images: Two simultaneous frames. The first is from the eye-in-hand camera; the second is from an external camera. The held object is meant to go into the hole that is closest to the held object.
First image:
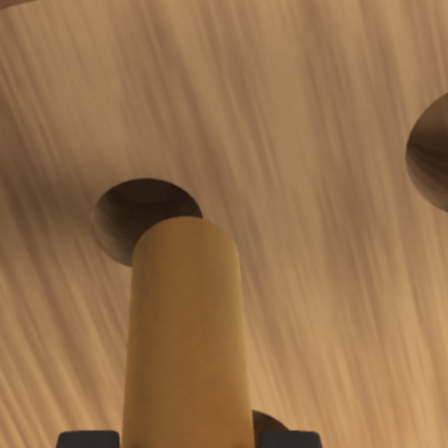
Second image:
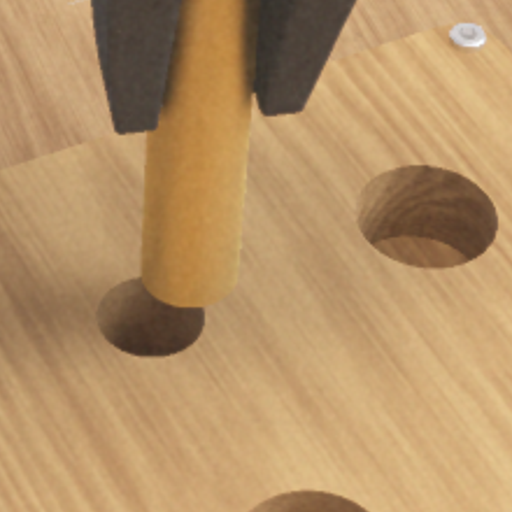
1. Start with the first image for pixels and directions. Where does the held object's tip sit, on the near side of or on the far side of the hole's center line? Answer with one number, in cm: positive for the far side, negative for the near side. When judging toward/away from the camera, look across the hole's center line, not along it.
-0.04
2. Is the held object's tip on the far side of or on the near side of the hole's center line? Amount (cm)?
near side, 0.04 cm
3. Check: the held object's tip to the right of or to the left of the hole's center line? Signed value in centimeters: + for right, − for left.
0.56
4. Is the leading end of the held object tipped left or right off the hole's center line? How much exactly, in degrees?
0°
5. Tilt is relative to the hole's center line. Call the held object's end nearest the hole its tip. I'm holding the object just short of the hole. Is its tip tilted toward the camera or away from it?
Away from the camera.
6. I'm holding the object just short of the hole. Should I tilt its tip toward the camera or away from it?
Toward the camera.
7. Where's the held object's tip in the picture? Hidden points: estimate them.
x=185, y=252
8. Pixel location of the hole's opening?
x=147, y=225
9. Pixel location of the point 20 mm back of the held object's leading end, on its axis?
x=186, y=348
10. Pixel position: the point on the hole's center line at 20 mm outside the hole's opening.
x=142, y=318
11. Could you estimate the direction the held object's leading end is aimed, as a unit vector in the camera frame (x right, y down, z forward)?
[-0.01, -0.44, 0.90]
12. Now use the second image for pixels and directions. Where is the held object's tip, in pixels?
x=188, y=281
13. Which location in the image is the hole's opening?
x=151, y=316
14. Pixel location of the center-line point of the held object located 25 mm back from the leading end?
x=196, y=160
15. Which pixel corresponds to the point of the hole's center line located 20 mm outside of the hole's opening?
x=155, y=226
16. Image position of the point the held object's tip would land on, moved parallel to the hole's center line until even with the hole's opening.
x=186, y=310
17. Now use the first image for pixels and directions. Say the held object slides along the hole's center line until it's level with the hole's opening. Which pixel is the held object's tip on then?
x=185, y=224
